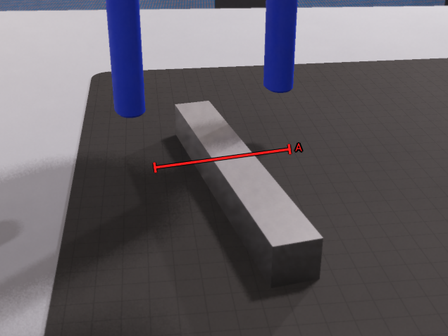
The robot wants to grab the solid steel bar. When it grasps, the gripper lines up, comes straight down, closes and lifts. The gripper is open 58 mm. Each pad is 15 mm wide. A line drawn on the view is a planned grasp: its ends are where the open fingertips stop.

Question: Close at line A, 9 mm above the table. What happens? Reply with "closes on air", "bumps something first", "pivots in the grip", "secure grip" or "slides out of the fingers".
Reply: secure grip
